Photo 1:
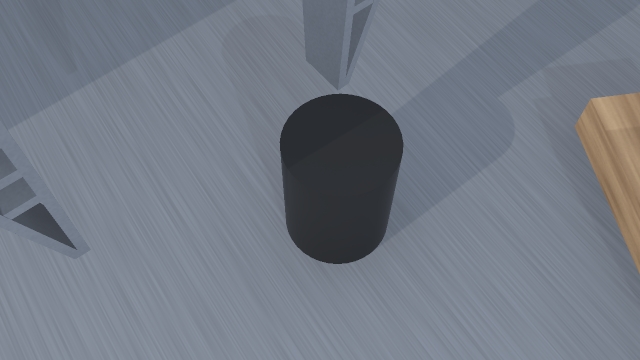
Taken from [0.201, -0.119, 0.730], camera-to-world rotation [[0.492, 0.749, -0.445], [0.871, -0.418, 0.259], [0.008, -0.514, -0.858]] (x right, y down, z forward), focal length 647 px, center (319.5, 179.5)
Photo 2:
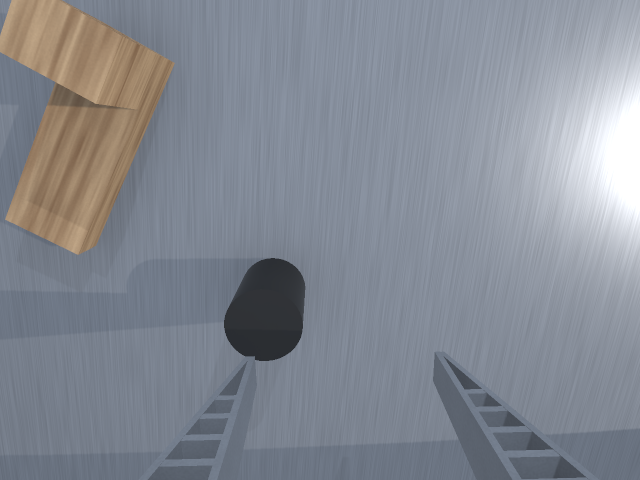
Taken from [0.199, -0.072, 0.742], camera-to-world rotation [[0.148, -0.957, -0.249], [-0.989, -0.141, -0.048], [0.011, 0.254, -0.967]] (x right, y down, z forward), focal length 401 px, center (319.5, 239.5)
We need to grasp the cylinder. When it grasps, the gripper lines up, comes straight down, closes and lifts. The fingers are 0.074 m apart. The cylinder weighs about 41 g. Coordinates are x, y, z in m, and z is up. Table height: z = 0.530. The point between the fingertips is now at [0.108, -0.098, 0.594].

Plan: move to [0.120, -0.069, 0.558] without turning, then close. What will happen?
It's held firmly, and lifts cleanly.
